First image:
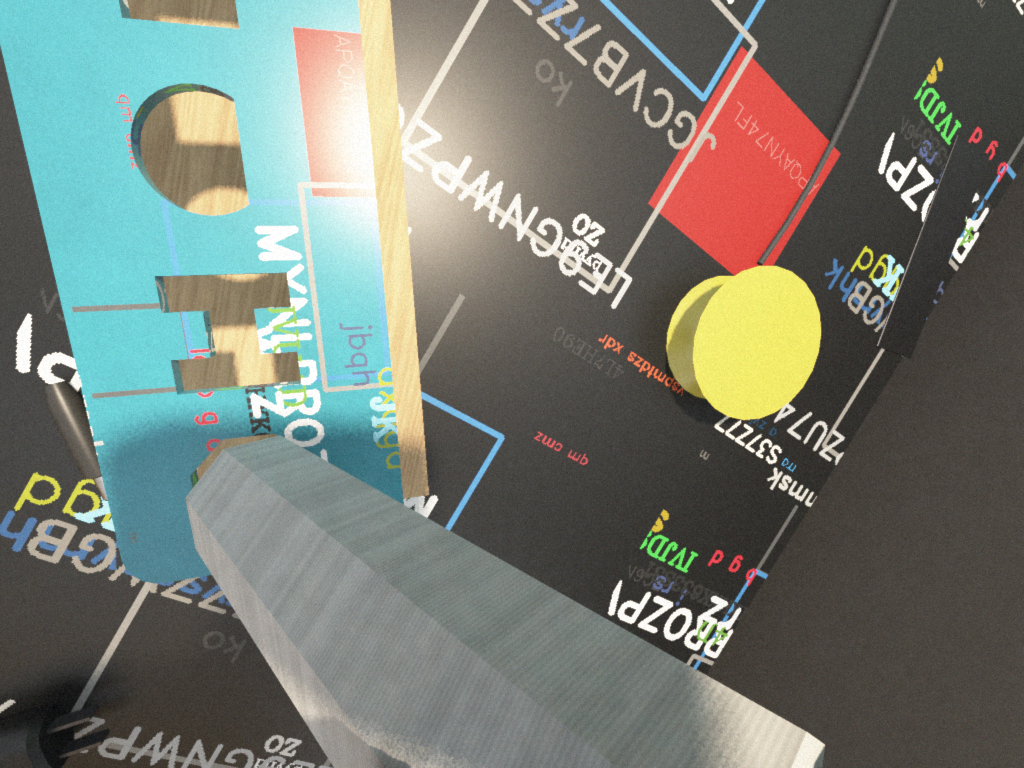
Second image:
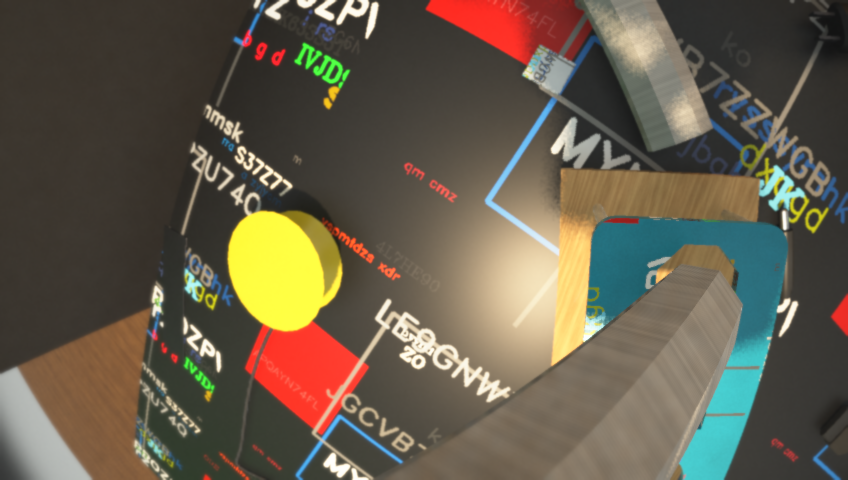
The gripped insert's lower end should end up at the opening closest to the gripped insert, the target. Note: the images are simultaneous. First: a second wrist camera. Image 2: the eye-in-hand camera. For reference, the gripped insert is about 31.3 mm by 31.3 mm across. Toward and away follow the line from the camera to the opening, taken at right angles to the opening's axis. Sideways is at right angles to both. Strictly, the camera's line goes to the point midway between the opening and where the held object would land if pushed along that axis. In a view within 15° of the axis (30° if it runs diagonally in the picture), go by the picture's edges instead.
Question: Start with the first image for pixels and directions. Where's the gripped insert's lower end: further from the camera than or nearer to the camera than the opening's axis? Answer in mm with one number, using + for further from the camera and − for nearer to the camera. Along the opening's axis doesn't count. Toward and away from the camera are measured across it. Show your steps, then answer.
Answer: The first image: tip at (262, 500), opening at (257, 489)
The second image: tip at (693, 314), opening at (696, 289)
Let g be the gap along the axis, d the offset away from the first image's camera, and s the offset to the right in the first image
s ≈ 2.5 mm
In the first image it looks 2.0 mm out along the axis: 0.43 g + 0.9 d - 0.02 s = 2.0
In the second image it looks 5.6 mm out along the axis: 0.42 g - 0.2 d - 0.89 s = 5.6
Solving: g = 16.1 mm, d = -5.4 mm
Answer: -5.4
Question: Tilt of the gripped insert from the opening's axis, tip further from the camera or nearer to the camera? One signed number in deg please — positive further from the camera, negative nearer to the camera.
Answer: 16
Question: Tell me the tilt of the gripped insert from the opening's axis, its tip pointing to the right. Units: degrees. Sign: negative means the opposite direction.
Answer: -24
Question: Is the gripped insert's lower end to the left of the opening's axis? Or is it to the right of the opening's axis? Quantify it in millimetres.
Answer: 2.5 mm right
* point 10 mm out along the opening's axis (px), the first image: (248, 504)
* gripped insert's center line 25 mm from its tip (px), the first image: (301, 534)
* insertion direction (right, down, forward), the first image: [-0.28, -0.20, 0.94]
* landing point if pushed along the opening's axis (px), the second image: (682, 297)
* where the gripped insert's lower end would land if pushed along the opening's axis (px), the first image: (275, 476)
